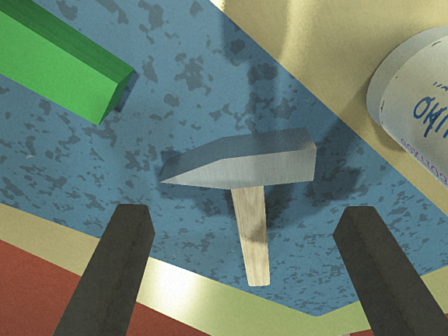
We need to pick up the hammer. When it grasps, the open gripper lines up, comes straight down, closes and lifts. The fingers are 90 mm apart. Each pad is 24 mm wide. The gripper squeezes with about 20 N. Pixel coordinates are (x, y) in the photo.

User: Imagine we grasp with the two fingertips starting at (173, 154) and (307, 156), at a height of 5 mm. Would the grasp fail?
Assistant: Yes.
